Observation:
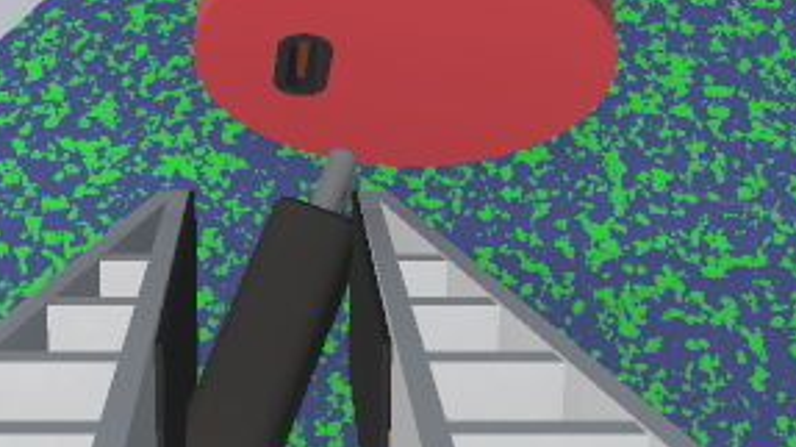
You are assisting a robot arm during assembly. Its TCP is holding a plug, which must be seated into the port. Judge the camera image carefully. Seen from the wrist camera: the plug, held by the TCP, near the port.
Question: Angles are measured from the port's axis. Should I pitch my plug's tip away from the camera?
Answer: Yes.
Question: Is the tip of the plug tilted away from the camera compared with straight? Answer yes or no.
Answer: no
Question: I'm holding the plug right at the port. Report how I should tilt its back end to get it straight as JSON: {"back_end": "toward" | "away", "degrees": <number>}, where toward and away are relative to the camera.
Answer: {"back_end": "toward", "degrees": 2}
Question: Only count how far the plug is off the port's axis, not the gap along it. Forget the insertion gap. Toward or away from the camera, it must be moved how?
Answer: Toward the camera
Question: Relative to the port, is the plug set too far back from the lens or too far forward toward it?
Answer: Too far back from the lens, 3 mm.
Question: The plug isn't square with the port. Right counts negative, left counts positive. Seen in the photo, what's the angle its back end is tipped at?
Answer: 17°
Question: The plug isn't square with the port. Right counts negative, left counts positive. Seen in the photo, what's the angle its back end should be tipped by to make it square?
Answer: -17°
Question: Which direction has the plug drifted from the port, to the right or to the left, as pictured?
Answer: It has drifted to the right.
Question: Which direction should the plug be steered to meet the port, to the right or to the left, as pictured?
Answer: It should be steered to the left.
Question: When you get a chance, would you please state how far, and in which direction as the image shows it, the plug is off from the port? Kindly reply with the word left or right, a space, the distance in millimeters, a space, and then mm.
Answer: right 4 mm
